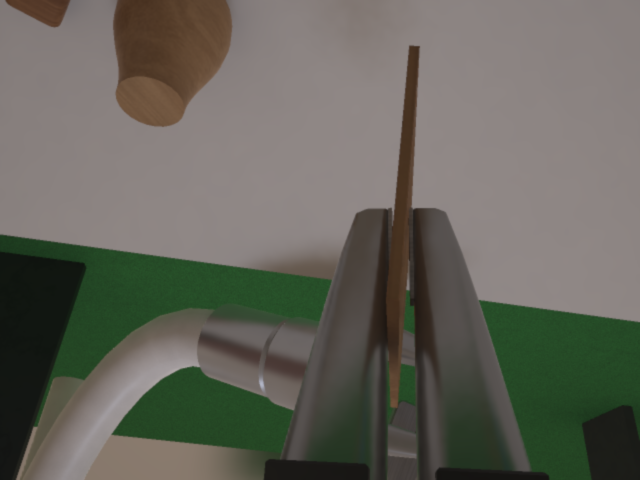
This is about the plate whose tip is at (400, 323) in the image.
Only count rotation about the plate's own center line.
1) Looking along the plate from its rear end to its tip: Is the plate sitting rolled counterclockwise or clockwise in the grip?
clockwise
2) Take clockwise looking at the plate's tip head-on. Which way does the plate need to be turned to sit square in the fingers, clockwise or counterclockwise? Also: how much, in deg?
clockwise, 5 degrees
